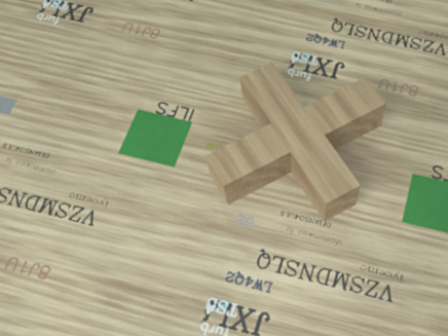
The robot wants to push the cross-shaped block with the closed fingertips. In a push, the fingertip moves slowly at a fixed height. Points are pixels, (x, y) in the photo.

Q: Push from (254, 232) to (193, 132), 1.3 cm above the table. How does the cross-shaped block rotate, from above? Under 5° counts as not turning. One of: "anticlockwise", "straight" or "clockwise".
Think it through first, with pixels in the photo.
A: In the photo, it goes mostly up.
The center of mass is at (297, 140).
The push's line passes left of the center of mass.
Pushing up, left of the center of mass, turns it clockwise.
Answer: clockwise
